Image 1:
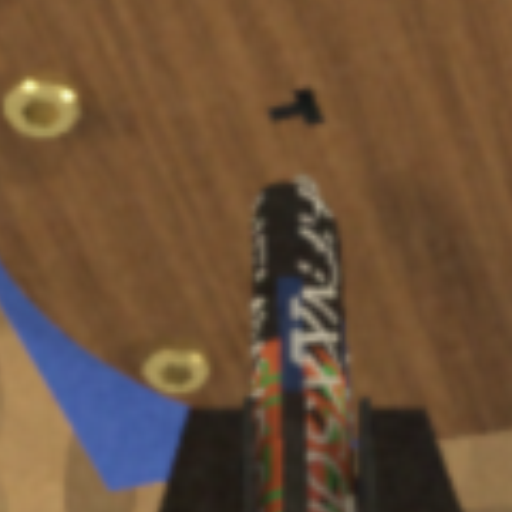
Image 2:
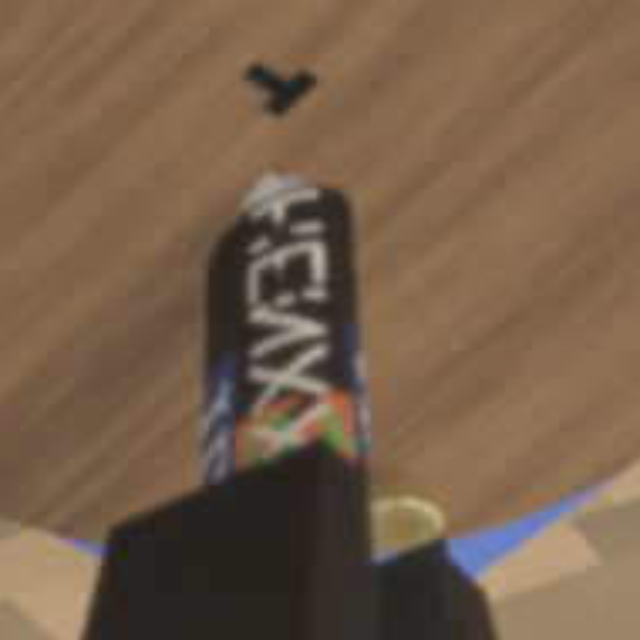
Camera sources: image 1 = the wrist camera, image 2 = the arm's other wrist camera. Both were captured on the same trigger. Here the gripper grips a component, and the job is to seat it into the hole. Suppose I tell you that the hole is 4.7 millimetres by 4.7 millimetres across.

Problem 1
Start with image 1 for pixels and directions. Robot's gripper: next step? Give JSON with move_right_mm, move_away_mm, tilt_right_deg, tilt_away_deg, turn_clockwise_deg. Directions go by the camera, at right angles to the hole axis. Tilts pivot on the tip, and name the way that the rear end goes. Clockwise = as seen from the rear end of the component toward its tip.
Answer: {"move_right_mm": 0.0, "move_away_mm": 0.0, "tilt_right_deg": 0, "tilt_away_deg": 0, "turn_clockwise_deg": 0}

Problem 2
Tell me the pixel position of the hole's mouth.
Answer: (293, 110)

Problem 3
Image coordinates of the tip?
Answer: (295, 184)

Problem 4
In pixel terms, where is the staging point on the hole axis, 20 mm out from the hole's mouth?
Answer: (298, 286)

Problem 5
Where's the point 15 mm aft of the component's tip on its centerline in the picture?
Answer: (299, 328)

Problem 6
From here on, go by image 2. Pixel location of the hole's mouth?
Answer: (274, 84)

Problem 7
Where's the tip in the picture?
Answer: (276, 182)

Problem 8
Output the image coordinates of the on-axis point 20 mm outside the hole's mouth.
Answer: (279, 315)

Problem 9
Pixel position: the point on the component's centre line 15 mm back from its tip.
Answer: (281, 371)

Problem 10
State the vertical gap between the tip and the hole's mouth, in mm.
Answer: 9.1

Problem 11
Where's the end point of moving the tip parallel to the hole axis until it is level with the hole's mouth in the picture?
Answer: (274, 84)

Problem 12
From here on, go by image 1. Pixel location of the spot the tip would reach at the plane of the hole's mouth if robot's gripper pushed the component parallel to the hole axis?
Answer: (293, 110)

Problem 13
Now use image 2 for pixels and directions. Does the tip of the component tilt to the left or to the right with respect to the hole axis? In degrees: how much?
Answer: 0.1° right
